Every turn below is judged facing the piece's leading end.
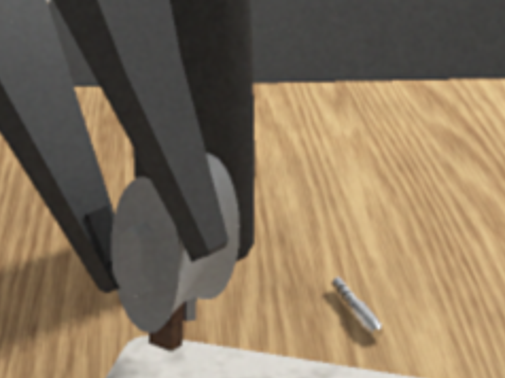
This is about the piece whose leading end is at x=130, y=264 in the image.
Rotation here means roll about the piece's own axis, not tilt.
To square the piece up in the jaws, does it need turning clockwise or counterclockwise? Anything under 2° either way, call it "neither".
Counterclockwise

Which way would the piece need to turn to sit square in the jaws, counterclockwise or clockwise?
Counterclockwise
